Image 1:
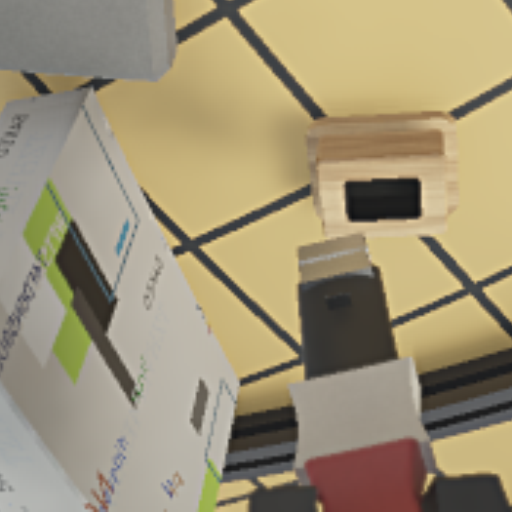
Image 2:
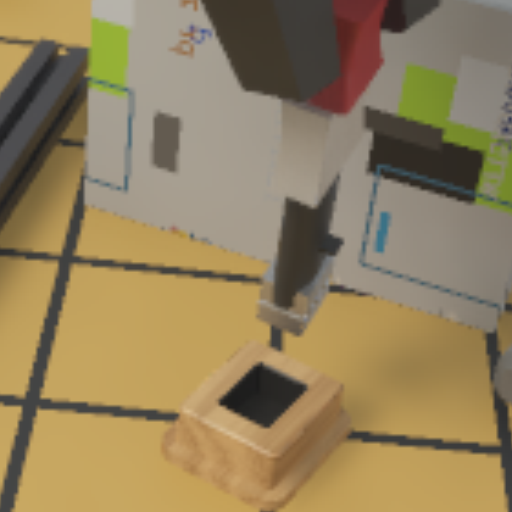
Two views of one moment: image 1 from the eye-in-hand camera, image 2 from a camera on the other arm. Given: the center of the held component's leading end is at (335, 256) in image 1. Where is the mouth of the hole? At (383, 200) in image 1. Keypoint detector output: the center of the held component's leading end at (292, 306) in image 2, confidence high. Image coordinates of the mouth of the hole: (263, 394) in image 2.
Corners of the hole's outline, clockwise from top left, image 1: (344, 181), (418, 177), (420, 217), (348, 221)
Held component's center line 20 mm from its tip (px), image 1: (348, 344)
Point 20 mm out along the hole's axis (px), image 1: (379, 289)
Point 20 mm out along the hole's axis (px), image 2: (279, 285)
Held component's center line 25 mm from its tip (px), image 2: (313, 180)
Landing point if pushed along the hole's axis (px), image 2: (283, 367)
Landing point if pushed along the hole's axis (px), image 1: (339, 206)
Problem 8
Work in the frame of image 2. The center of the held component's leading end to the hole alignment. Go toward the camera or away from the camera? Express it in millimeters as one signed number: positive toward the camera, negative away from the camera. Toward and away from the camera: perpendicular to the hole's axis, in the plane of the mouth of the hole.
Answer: 7
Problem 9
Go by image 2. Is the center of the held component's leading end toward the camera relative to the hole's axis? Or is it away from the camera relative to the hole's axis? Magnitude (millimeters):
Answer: Away, 7 mm
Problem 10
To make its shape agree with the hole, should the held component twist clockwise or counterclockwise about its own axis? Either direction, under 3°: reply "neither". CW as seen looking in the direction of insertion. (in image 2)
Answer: Clockwise
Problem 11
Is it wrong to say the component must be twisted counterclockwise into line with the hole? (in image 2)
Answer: Yes
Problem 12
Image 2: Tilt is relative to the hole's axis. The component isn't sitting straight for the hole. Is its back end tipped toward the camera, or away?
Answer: Toward
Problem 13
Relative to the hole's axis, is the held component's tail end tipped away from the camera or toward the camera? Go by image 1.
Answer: Toward
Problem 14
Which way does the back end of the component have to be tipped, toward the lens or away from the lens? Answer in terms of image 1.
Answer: Away from the lens
